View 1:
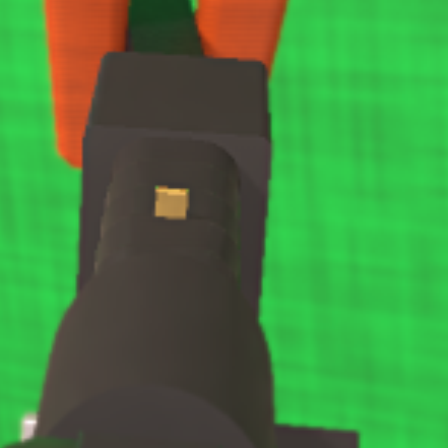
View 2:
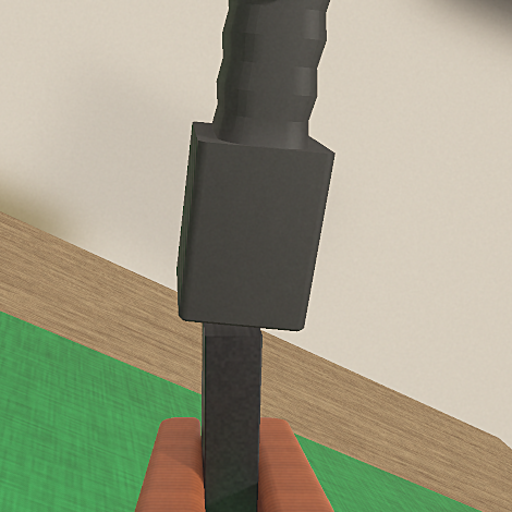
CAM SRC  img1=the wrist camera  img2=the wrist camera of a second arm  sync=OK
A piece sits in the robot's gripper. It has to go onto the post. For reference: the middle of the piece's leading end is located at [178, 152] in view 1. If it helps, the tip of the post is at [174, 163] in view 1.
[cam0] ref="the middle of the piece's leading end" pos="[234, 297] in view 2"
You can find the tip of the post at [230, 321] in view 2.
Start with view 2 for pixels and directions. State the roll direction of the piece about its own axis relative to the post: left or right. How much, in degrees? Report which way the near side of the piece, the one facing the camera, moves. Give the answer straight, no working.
1° right
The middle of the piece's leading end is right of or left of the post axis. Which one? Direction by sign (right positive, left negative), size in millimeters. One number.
0.3
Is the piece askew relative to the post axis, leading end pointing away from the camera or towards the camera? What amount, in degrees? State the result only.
3° away
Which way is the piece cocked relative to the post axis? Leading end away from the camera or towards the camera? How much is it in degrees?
3° away
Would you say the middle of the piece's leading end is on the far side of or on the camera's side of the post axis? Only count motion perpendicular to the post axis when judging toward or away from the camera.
Camera's side
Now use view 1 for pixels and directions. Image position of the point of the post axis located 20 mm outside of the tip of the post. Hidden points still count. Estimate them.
[198, 298]
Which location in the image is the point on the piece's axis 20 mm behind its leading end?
[168, 267]
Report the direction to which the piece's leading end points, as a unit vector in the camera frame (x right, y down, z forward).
[0.17, -0.29, 0.94]
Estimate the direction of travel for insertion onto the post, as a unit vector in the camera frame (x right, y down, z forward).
[0.06, -0.36, 0.93]
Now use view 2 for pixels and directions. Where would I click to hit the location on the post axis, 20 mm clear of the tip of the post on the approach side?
[233, 123]
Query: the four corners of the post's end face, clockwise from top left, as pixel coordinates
[201, 307], [253, 307], [262, 336], [204, 336]
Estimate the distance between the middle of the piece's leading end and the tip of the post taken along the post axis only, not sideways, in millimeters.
3.2
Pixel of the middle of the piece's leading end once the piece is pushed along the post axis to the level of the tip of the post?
[233, 328]
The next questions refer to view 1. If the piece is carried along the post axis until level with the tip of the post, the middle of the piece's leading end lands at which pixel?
[175, 134]
